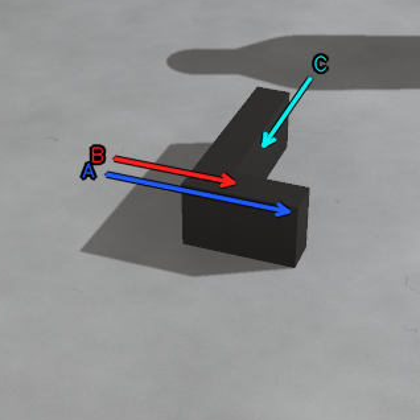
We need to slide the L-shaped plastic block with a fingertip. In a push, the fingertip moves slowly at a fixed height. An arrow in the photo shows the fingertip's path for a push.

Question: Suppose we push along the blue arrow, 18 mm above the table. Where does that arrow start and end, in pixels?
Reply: From [107, 174] to [287, 211]

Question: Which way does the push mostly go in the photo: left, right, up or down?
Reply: right

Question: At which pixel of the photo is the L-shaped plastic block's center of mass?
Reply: [245, 177]

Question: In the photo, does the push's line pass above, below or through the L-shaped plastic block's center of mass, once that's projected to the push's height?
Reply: Below it

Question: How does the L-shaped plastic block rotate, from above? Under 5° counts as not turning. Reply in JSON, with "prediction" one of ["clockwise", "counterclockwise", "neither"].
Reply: {"prediction": "counterclockwise"}
